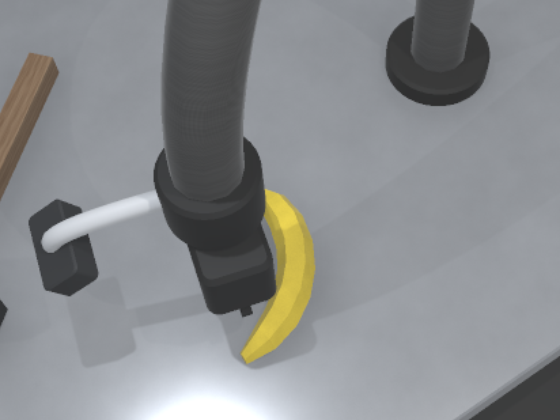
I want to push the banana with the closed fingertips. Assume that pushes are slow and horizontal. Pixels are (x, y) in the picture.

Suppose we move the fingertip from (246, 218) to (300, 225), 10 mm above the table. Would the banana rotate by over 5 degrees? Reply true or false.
true
